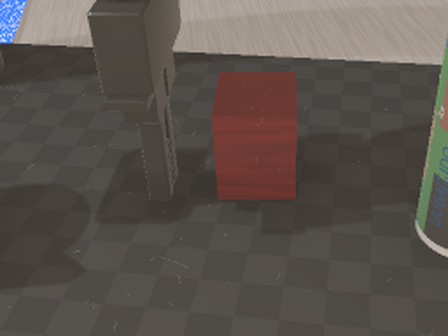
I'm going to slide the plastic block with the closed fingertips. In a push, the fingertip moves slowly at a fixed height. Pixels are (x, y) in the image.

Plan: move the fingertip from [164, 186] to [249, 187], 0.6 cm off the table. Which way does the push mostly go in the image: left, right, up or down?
right

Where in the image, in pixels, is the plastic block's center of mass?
[257, 135]

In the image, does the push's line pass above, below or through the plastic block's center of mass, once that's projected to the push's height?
Below it

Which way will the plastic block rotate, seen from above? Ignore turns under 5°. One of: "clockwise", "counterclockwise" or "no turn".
counterclockwise
